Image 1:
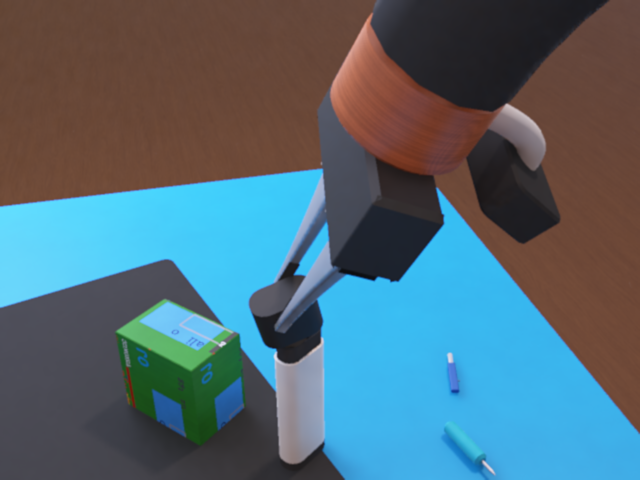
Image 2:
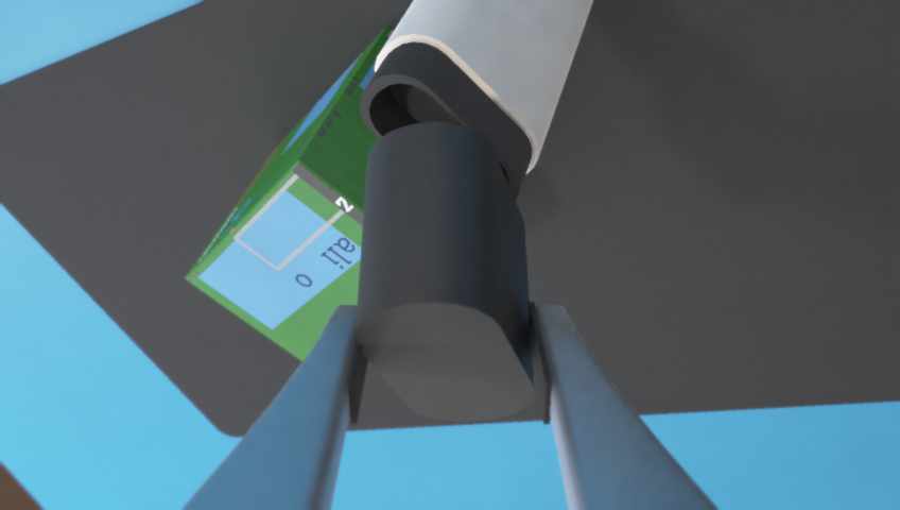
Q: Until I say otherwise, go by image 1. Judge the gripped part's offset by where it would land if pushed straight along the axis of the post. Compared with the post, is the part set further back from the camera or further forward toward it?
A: Further forward
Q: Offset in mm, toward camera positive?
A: 4.2 mm
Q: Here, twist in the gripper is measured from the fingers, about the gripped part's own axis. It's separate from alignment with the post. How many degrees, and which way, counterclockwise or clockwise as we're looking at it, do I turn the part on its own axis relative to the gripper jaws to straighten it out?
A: 18 degrees clockwise
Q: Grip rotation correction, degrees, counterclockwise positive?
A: -18°
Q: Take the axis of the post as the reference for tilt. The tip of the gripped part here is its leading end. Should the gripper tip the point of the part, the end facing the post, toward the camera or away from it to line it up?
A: Toward the camera
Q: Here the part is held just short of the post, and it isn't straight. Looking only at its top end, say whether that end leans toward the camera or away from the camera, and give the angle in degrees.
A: Toward the camera, 16°
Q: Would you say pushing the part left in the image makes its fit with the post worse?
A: Yes
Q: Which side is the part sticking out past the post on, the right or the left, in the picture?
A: left
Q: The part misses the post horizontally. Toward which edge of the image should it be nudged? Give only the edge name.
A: right
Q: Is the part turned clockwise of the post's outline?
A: Yes.
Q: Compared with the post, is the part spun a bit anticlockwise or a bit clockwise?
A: clockwise
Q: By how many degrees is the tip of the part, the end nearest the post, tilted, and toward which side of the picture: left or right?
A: 10° to the right
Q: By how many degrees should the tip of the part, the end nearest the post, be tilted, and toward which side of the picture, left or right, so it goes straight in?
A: 10° to the left
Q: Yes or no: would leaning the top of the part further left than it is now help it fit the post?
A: no
